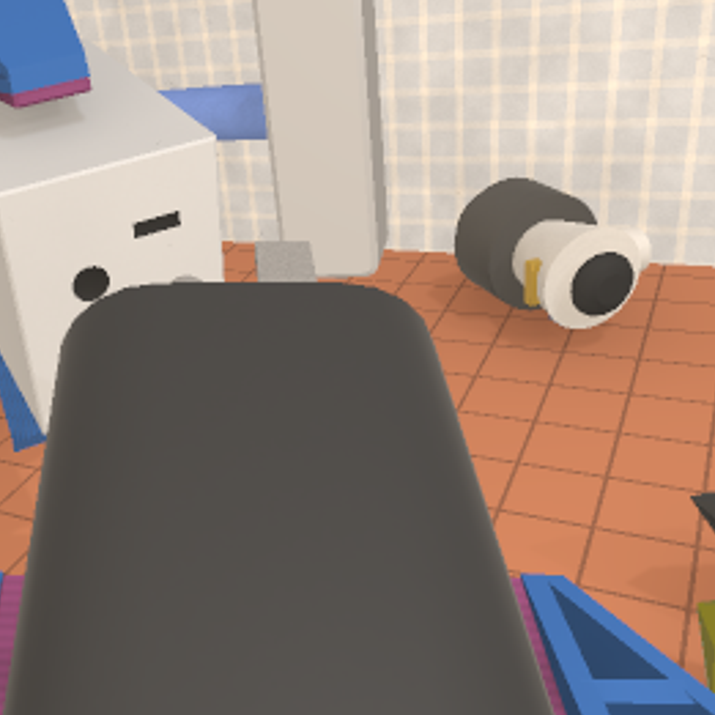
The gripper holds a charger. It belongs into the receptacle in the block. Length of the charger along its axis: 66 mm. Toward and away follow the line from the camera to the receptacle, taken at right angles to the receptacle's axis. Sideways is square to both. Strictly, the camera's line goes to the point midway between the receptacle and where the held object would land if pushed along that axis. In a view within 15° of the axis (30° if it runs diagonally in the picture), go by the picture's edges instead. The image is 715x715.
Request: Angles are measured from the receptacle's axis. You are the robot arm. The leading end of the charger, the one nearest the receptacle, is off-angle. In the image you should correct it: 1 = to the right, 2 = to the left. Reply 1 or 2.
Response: 2
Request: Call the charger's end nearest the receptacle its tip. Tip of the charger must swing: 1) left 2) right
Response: 1
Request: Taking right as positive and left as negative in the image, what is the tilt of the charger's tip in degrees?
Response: 23.1°
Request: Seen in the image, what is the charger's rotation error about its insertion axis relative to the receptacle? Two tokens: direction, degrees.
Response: clockwise 3.5
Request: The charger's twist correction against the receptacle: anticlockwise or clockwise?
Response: The twist correction is anticlockwise.
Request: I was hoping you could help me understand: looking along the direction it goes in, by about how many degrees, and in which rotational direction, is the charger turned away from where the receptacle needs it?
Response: 3.5° clockwise
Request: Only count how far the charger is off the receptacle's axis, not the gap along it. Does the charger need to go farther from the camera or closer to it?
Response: Farther from the camera, by 5 mm.
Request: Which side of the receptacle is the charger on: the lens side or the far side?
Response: the lens side
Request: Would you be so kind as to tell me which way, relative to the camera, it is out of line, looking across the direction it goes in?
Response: Toward the camera
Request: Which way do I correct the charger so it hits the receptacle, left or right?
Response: left
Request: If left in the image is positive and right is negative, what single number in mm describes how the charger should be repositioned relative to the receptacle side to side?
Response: +9 mm
